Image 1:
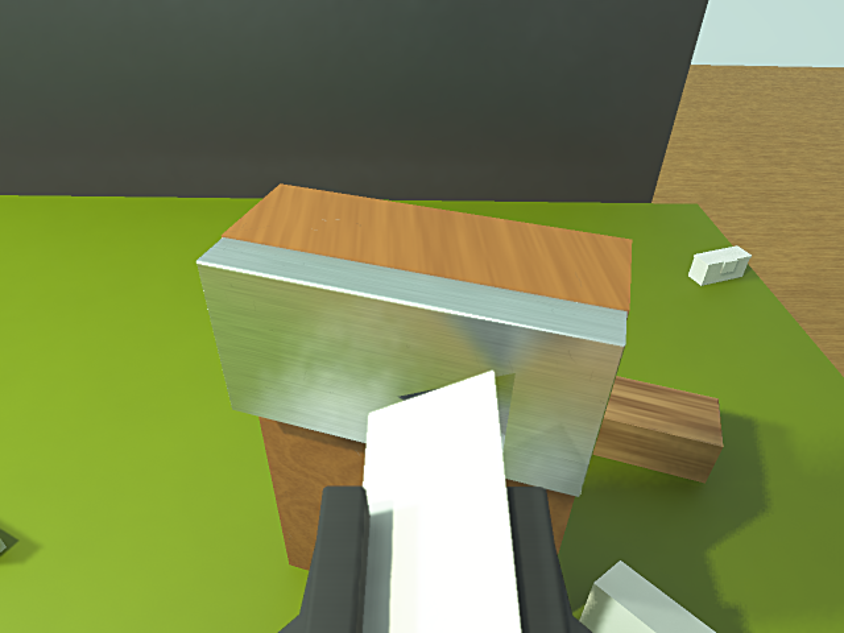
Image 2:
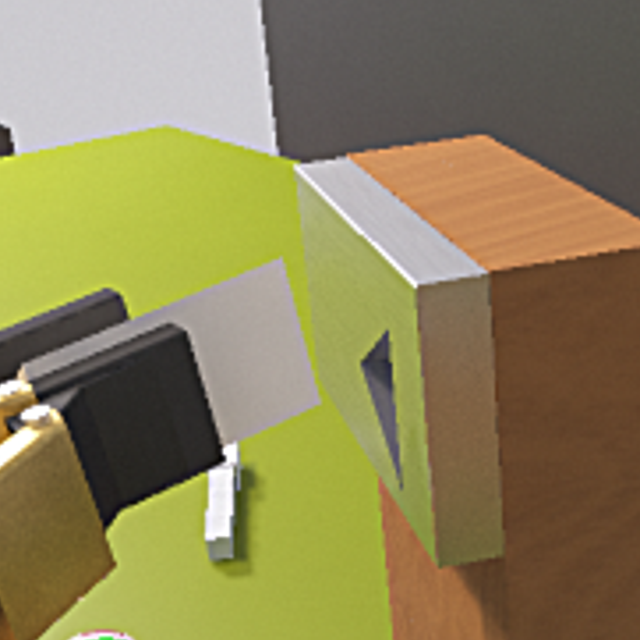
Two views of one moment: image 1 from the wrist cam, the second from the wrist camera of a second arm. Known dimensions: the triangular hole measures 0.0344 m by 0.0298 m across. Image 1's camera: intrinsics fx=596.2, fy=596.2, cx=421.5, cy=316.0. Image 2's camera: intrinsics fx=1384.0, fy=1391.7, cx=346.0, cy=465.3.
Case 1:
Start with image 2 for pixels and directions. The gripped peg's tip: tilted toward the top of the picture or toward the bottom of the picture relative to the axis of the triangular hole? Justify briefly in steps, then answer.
Tip at [281, 322]
10 mm back along its center line: [235, 342]
If it were straight, that would be at [230, 331]
The difference has a component of 12.2 px toward the bottom of the picture
At about 5.31 px/mm, that's 12.2 / 5.31 = 2.3 mm
Its back end leans asin(2.3 / 10) = 13° that way, so its tip points toward the top of the picture
Answer: up
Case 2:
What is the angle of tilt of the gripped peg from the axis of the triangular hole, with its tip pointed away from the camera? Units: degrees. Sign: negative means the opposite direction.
13
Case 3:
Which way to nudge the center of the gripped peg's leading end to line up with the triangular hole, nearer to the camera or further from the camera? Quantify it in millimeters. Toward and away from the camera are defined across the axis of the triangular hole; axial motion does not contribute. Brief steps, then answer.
Image 2: tip at [281, 322], triangular hole at [383, 395]
Image 1: tip at [447, 413], triangular hole at [469, 413]
Let g be the gap along the axis, d the offset away from image 2's camera, and s the offset downward in image 2
s ≈ -17.2 mm
In image 2 it looks 16.9 mm out along the axis: 0.98 g + 0.2 d + 0.01 s = 16.9
In image 1 it looks -4.5 mm across the axis (right is positive): -0.88 d + 0.47 s = -4.5
Solving: g = 18.3 mm, d = -4.1 mm
Answer: further, 4.1 mm
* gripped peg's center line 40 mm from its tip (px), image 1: [454, 605]
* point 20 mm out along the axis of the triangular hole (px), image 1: [450, 473]
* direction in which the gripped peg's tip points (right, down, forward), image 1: [0.00, -0.71, 0.70]
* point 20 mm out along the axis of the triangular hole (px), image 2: [284, 412]
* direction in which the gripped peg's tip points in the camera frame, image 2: [0.84, -0.41, 0.35]
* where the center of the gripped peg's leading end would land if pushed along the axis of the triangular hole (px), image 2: [372, 307]
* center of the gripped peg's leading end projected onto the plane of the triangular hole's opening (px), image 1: [466, 361]
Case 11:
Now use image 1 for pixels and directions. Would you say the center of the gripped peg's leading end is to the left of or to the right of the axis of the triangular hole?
left
